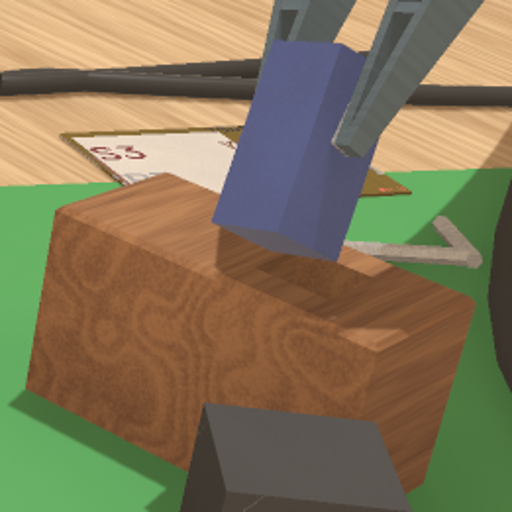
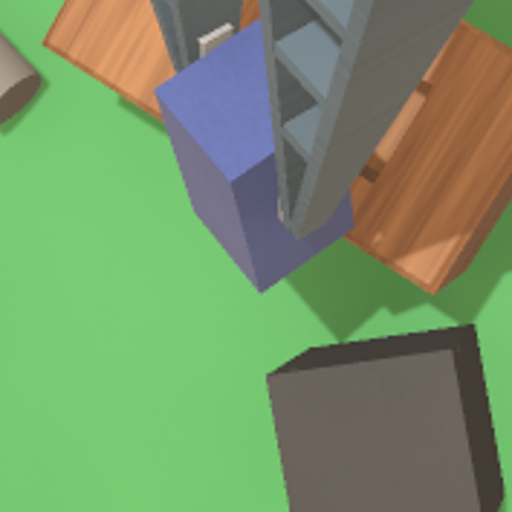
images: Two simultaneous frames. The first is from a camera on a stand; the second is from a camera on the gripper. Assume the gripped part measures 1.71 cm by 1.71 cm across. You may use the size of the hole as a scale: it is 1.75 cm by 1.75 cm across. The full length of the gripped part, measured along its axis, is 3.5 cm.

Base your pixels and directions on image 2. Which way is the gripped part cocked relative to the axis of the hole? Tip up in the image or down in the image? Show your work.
Tip at (273, 219)
30 mm back along its center line: (251, 119)
If it were straight, that would be at (214, 233)
The difference has a component of 113.7 px up in the image
At about 7.75 px/mm, that's 113.7 / 7.75 = 14.7 mm
Its back end leans asin(14.7 / 30) = 29° that way, so its tip points down in the image
Final answer: down
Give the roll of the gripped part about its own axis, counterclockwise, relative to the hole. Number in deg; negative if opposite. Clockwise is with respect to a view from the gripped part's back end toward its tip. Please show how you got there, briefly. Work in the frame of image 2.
Across its tip, its midline runs from (226, 252) to (319, 187)
Matched to the hole, that would run from (238, 263) to (307, 177)
So it's rolled about 17° clockwise
Final answer: -17
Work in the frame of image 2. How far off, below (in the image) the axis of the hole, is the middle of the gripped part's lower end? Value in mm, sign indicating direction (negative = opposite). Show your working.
Tip at (273, 219), hole at (355, 105)
Gap along the axis ≈ 11.3 mm
Pushed straight in, it lands at (291, 215)
Its miss has a component of 110.0 px down in the image
Scale that way ≈ 6.46 px/mm
Offset = 110.0 / 6.46 = 17.0 mm
Final answer: 17.0
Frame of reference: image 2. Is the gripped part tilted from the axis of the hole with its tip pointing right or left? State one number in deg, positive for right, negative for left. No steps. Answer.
-7
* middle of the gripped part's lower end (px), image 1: (273, 241)
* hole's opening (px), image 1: (315, 273)
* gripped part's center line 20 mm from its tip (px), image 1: (308, 139)
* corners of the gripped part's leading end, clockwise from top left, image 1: (211, 222), (277, 232), (337, 262), (270, 251)
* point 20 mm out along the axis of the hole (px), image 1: (338, 177)
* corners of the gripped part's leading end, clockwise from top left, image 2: (193, 212), (285, 148), (354, 227), (260, 294)
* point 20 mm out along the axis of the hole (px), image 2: (327, 103)
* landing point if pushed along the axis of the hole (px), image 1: (260, 297)
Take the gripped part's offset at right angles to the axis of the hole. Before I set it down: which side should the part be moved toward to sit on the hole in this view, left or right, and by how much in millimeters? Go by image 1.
Right, 8.9 millimeters
